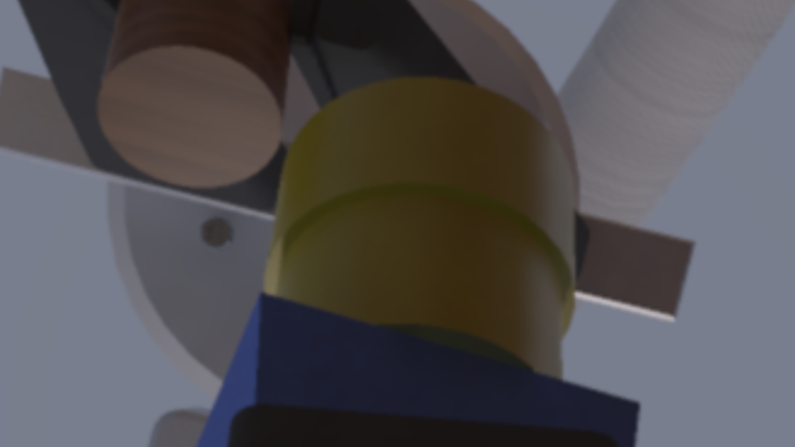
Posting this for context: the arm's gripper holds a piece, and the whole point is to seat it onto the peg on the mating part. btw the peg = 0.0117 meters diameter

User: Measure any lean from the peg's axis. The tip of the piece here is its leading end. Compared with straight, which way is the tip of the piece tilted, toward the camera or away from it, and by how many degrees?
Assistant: Away from the camera, 1.8°
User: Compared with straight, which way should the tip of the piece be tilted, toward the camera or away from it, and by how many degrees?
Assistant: Toward the camera, 1.8°
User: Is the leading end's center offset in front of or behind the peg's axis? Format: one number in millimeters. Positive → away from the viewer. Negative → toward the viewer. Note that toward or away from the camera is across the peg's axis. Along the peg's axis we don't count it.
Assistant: 0.5
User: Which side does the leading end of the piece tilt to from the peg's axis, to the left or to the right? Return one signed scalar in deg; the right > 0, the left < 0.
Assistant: 2.1
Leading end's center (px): [427, 192]
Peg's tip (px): [190, 120]
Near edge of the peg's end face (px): [191, 47]
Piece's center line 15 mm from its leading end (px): [414, 369]
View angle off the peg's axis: 42.1°
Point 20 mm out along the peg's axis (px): [148, 361]
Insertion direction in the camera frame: [0.02, -0.79, 0.61]
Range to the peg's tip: 9.6 cm
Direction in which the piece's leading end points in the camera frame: [0.05, -0.77, 0.64]
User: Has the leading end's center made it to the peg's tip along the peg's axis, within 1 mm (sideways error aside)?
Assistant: No
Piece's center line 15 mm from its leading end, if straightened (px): [422, 375]
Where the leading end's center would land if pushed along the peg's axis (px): [428, 153]
